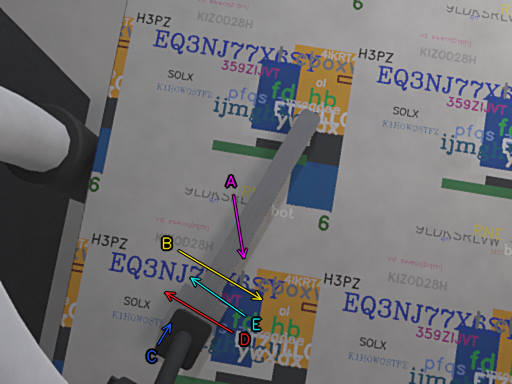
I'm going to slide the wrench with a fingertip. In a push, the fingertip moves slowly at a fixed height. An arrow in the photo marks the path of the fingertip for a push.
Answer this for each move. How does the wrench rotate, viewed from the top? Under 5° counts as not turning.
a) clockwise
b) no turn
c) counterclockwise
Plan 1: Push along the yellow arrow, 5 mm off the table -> c
